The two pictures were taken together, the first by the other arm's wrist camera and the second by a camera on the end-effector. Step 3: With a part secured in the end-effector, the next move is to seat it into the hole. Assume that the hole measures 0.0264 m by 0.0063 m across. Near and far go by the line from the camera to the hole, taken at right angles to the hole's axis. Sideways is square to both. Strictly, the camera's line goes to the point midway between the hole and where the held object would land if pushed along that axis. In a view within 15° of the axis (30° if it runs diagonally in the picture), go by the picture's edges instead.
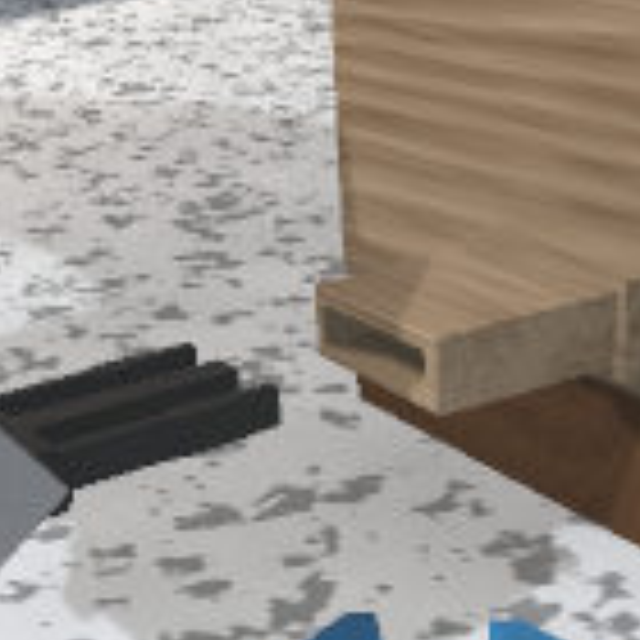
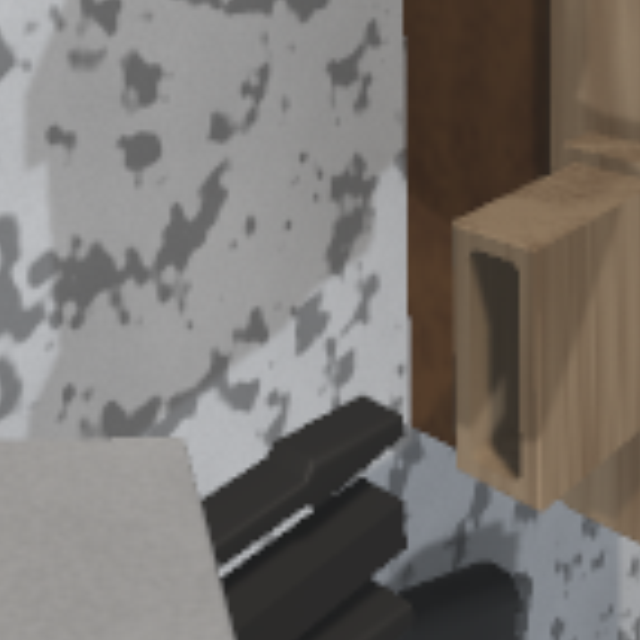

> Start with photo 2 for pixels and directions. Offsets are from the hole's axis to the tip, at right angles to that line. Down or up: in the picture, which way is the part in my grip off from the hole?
down
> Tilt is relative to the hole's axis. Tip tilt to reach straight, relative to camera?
3° away from the camera.
